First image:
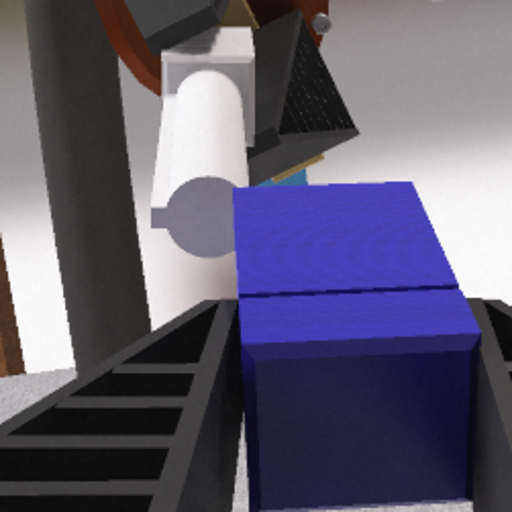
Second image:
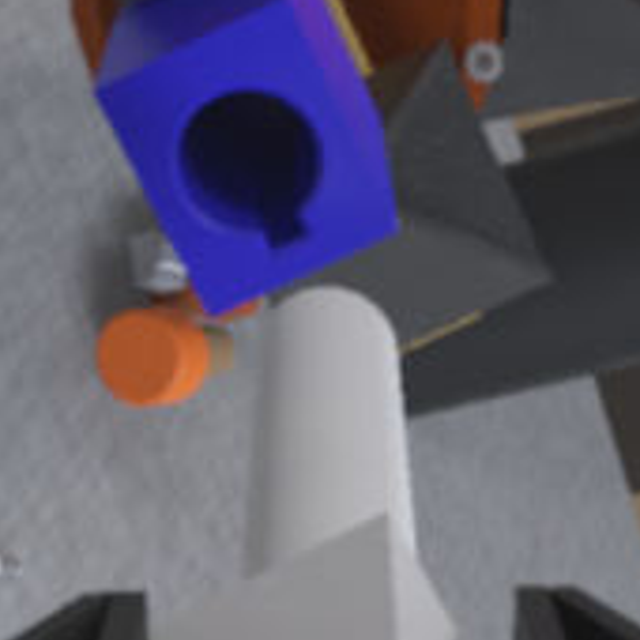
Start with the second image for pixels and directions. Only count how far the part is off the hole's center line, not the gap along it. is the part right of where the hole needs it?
yes

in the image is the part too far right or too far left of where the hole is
too far right

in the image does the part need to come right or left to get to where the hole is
left

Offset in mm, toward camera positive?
-12.4 mm

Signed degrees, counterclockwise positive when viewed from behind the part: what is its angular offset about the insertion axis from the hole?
+3

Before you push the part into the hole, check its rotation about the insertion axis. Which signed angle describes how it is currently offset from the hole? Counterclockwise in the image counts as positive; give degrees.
+3°
